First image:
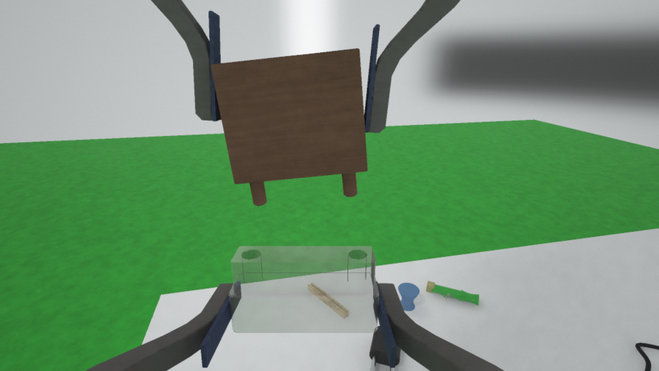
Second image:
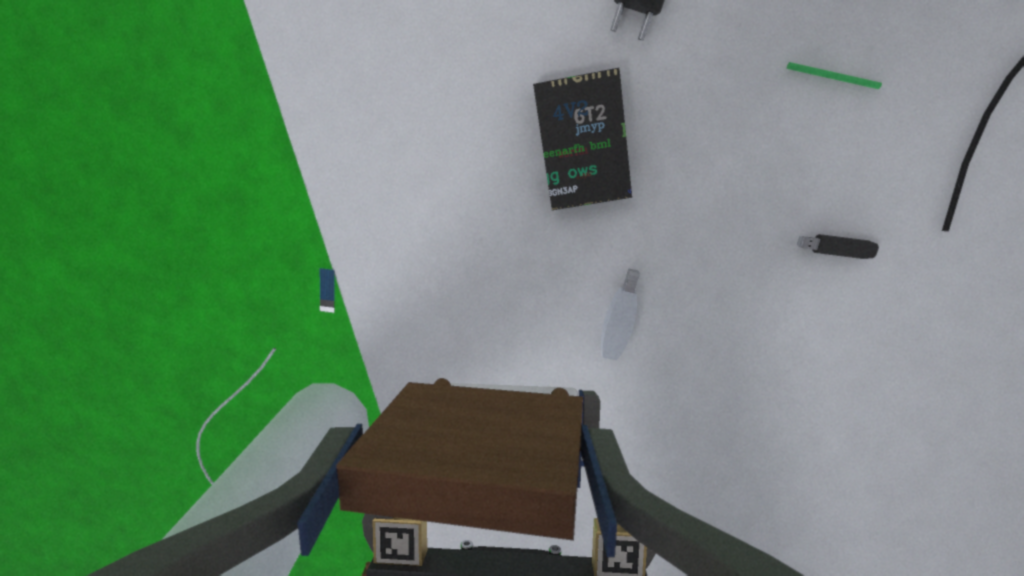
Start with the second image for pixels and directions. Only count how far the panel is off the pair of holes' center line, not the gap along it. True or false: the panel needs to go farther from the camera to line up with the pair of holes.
True
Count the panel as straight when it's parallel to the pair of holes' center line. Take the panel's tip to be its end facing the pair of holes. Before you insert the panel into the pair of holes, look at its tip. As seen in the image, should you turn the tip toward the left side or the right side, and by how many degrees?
The left side, 6 degrees
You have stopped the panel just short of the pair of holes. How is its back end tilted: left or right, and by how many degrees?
Left, 6°
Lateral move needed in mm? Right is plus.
4.0 mm
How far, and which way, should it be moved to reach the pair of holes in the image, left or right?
4.0 mm right
